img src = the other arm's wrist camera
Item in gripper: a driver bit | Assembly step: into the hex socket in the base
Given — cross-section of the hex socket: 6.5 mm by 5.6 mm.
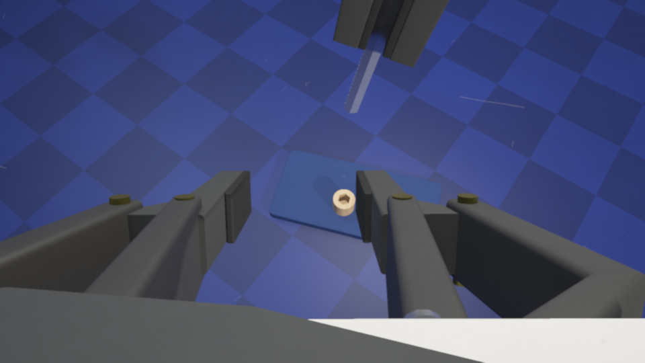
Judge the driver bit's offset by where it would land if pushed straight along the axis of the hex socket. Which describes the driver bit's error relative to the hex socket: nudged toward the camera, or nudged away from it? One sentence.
It's nudged away from the camera.
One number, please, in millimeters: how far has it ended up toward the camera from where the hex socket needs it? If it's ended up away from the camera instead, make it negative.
-1.4 mm
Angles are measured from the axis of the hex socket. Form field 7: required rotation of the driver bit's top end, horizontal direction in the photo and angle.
Left, 10°
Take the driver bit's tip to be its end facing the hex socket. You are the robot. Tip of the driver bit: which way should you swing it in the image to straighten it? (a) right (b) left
a
